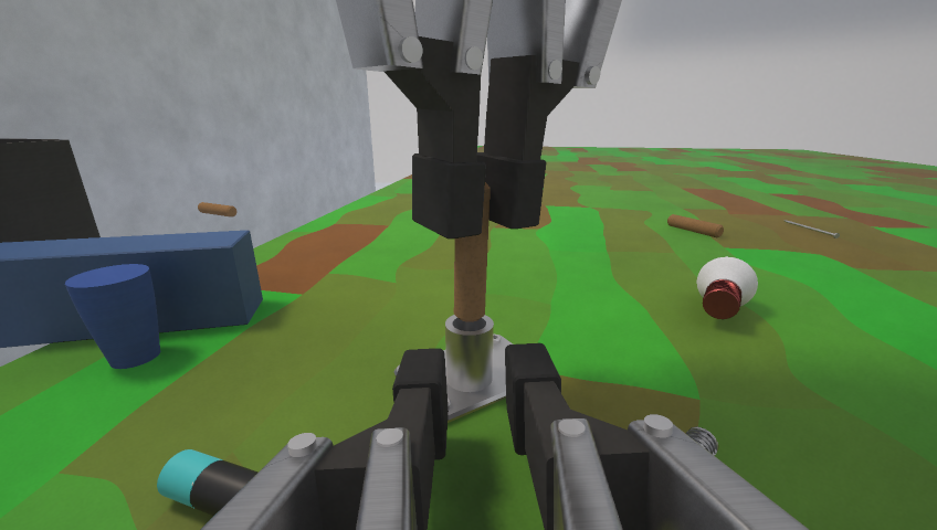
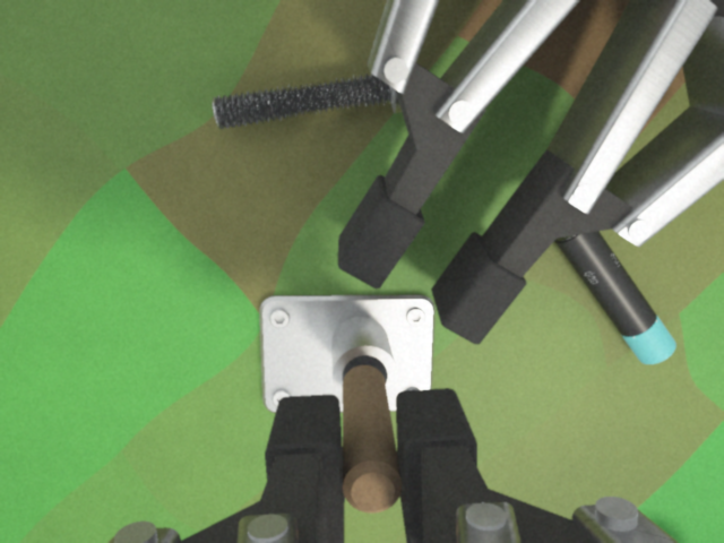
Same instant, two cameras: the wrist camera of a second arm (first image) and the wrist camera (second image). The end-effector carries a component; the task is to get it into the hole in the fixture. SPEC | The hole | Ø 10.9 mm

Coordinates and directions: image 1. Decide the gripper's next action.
Move the component 1 mm toward the viewer. Then slide it straight in.
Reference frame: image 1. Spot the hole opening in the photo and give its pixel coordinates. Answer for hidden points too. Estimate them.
[469, 323]
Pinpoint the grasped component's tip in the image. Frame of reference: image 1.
[469, 316]
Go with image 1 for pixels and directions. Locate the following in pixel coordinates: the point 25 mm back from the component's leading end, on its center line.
[471, 242]
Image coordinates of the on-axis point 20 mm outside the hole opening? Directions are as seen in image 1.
[469, 264]
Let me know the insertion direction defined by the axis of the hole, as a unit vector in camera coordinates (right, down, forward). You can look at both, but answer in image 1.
[0.00, 0.94, 0.34]
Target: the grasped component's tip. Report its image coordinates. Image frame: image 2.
[363, 382]
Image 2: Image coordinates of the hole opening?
[365, 376]
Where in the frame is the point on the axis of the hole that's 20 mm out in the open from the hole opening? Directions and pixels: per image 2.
[370, 417]
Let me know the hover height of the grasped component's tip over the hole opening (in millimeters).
2 mm
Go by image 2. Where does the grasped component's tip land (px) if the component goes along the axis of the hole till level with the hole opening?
[363, 379]
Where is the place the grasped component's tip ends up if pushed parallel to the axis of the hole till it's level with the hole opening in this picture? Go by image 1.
[469, 321]
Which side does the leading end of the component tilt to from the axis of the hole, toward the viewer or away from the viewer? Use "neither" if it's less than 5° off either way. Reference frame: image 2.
neither
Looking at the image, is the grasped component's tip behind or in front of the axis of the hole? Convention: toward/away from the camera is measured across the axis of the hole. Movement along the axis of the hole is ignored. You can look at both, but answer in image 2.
behind
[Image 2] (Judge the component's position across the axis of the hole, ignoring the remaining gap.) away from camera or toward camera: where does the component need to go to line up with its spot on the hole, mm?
toward camera, 1 mm
